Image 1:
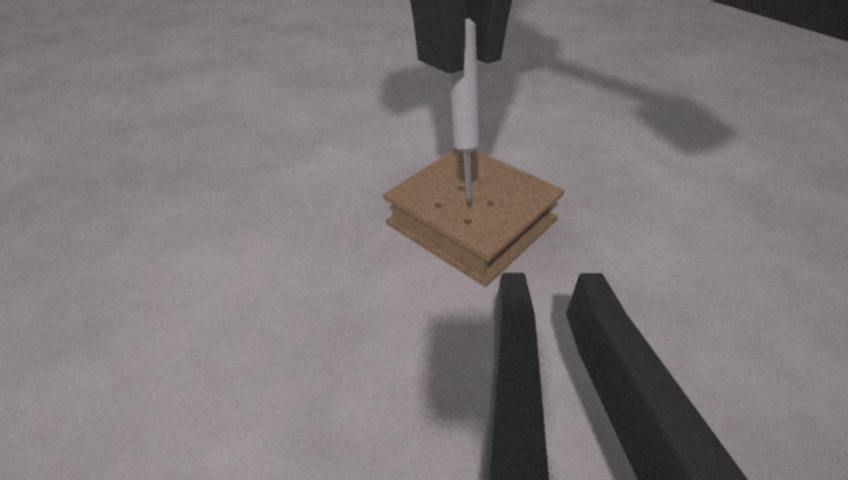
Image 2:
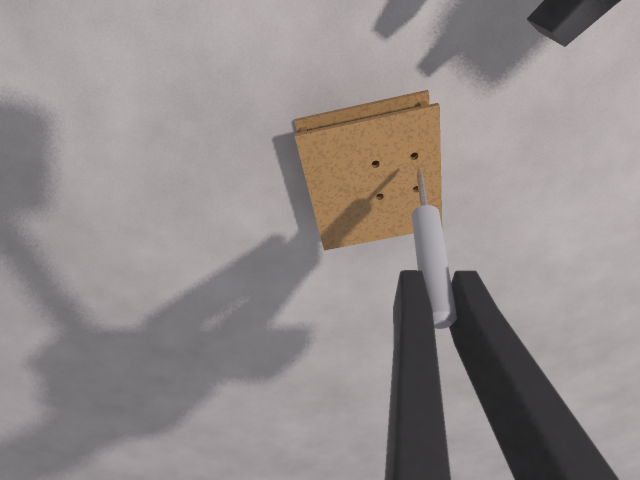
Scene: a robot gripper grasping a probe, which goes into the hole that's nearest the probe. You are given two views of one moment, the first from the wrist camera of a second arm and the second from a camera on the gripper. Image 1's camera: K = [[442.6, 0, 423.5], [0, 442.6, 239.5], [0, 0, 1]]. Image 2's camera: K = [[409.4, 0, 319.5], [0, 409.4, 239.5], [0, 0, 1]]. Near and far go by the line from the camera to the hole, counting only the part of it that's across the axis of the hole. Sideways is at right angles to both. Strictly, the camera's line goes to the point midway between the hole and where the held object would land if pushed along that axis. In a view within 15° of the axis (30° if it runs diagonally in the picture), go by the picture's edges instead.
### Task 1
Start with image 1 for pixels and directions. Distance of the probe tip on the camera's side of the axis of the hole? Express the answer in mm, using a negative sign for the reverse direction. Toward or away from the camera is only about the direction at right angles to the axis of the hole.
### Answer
-0.7

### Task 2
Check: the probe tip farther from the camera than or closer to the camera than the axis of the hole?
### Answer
Farther

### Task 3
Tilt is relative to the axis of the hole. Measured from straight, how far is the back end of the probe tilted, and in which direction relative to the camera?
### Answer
15°, away from the camera

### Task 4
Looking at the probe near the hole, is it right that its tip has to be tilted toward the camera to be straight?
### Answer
No
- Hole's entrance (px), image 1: [467, 221]
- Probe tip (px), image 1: [469, 202]
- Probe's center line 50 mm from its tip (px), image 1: [463, 84]
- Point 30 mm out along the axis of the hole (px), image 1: [471, 166]
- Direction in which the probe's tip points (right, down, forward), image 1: [0.09, 0.88, 0.47]
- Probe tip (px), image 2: [418, 168]
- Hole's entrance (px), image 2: [414, 156]
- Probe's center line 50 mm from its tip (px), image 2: [432, 266]
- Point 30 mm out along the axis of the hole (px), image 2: [432, 191]
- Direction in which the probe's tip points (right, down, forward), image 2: [0.05, -0.80, 0.60]
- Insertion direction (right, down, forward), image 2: [-0.05, -0.61, 0.79]
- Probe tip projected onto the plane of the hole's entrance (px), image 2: [412, 157]
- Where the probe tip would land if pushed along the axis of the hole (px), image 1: [467, 220]

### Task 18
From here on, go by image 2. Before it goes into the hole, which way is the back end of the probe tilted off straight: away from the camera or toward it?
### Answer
The back end is tilted 10° away from the camera.

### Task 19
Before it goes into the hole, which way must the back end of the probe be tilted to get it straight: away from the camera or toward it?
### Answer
The back end must be tilted 10° toward the camera.
